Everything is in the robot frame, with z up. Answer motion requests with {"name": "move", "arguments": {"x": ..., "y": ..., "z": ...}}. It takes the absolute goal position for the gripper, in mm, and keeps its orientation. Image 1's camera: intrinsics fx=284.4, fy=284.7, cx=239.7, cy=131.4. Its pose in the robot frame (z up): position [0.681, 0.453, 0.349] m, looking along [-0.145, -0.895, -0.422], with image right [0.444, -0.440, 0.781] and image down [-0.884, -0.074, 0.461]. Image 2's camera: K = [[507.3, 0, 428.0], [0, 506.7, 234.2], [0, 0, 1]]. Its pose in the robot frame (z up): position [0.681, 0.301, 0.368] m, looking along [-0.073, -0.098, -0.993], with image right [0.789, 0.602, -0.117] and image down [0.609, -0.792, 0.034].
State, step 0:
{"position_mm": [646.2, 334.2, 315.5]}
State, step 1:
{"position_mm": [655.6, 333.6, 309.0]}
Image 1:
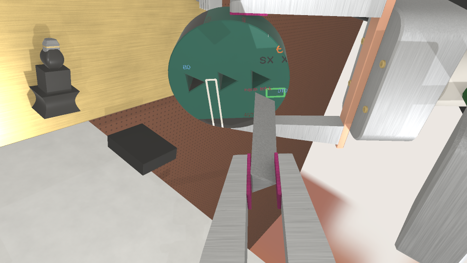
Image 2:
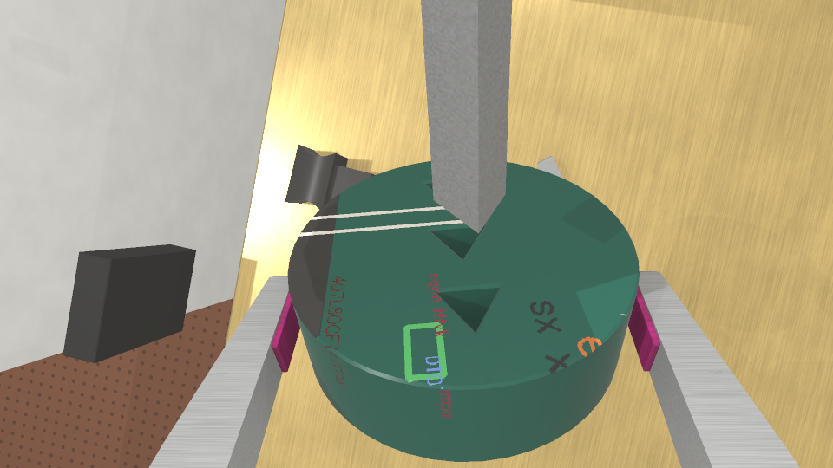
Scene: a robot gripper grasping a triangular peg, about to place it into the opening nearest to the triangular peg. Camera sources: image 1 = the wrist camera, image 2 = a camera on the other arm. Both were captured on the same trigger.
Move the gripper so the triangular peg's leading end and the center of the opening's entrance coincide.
{"name": "move", "arguments": {"x": 665.9, "y": 318.7, "z": 293.1}}

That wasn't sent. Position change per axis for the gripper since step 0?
[9.4, -0.6, -6.5]

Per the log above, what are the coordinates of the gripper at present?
[655.6, 333.6, 309.0]
